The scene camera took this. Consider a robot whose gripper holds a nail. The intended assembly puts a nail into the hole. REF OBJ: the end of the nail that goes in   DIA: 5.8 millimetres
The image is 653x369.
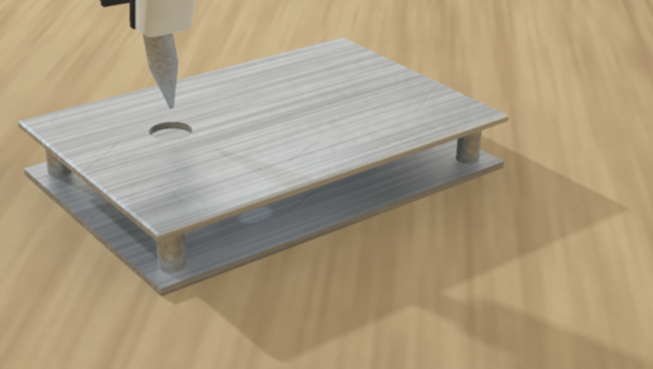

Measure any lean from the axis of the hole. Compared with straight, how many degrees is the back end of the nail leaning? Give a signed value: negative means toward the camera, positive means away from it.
+6°
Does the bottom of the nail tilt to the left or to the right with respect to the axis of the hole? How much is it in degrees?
Right, 7°
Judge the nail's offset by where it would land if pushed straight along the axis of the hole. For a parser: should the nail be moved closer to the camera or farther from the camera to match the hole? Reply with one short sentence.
It should be moved farther from the camera.
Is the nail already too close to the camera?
Yes
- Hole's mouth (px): [170, 130]
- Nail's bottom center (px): [171, 107]
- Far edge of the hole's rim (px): [170, 121]
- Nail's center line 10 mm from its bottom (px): [162, 59]
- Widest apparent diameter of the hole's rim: 43 px
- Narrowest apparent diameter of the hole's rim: 18 px
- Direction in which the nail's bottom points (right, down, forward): [0.12, 0.92, 0.38]
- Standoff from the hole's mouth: 5.3 mm
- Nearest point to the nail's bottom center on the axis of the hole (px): [169, 106]
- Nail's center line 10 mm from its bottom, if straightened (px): [169, 60]
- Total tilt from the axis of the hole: 10°
